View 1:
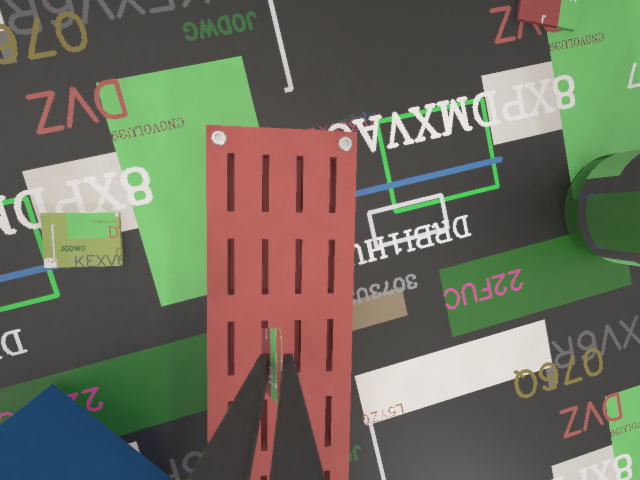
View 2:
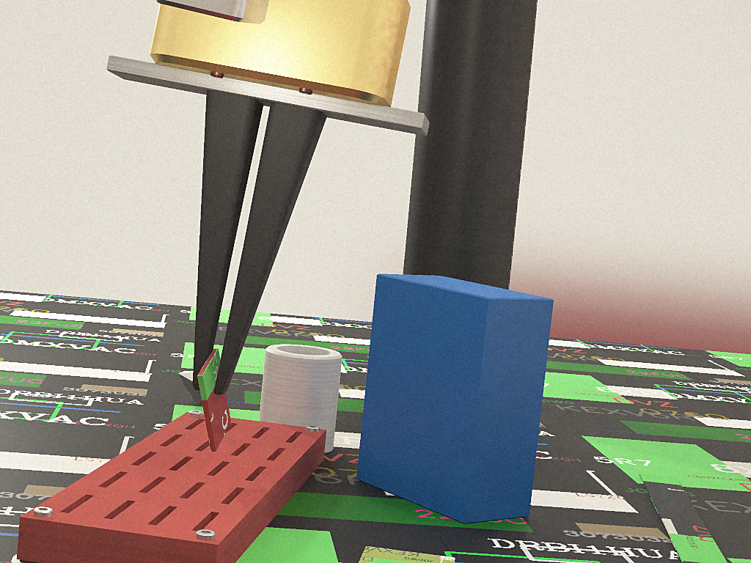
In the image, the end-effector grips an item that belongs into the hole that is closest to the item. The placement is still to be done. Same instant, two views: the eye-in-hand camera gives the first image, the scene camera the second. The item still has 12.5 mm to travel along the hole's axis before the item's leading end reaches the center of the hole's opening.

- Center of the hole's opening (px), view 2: x=218, y=468
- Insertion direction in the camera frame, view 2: [-0.10, 0.99, 0.09]
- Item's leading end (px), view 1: x=264, y=357
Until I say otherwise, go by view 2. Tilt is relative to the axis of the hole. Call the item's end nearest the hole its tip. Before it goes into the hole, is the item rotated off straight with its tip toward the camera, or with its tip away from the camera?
It's rotated with its tip away from the camera.
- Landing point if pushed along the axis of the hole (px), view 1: x=264, y=347
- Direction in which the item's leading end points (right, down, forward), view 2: [0.12, 0.93, 0.36]
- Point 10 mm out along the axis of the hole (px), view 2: x=220, y=443
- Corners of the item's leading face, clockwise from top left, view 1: x=261, y=328, x=266, y=328, x=267, y=388, x=262, y=388
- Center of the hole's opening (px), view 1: x=264, y=347
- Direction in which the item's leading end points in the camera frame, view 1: [-0.31, 0.22, 0.93]
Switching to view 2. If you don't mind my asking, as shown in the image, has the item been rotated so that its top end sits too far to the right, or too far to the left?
Its top end sits 14° too far to the left.
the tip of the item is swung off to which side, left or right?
right
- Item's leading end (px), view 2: x=221, y=436
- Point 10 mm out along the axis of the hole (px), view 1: x=264, y=356
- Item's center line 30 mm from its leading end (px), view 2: x=208, y=366
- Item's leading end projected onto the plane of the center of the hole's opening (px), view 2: x=218, y=468
